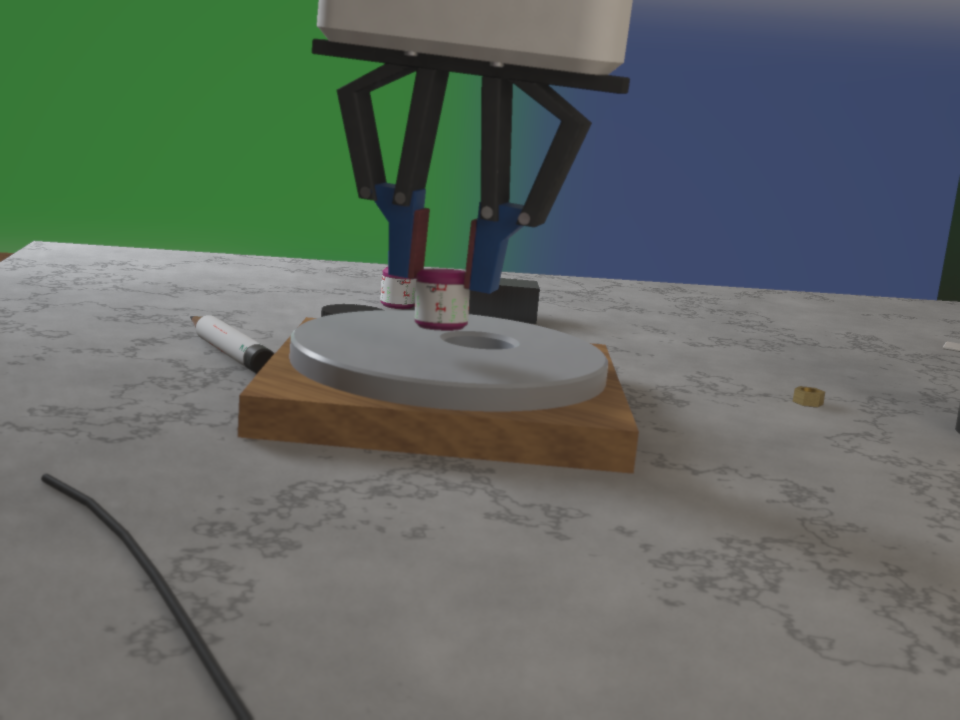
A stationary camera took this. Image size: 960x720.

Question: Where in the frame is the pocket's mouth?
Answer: [479, 339]
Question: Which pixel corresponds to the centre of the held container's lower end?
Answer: [441, 327]
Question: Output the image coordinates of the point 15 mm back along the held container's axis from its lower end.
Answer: [442, 290]
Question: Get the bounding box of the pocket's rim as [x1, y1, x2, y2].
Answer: [444, 331, 514, 348]
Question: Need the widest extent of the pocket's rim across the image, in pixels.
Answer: 71
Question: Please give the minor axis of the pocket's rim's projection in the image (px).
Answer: 15
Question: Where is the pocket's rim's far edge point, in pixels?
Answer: [479, 332]
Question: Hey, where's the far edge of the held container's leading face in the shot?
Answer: [441, 324]
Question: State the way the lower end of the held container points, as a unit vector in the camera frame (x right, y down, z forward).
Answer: [-0.05, 0.98, 0.17]
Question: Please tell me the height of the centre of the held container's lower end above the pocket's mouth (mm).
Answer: 11.9
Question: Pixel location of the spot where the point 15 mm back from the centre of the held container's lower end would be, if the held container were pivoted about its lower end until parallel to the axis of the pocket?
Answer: [444, 291]
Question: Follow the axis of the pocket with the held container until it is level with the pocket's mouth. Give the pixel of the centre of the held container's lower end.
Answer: [438, 355]
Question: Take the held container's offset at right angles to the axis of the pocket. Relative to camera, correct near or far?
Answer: Far
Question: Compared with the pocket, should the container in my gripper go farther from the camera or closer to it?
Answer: It should go farther from the camera.
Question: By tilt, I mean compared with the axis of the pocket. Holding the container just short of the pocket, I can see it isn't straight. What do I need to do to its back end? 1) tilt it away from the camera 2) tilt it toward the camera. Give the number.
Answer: 2
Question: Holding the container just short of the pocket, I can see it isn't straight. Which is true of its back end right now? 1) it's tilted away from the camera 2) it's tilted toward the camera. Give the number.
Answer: 1
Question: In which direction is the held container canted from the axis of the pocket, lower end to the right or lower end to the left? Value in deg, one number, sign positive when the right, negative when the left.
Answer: +2
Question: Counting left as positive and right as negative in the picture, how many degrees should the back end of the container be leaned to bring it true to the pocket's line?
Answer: -2°
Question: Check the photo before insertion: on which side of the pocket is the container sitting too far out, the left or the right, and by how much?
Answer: The left, 16.7 mm
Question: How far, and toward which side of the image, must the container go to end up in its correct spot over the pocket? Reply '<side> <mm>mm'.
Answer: right 16.7mm
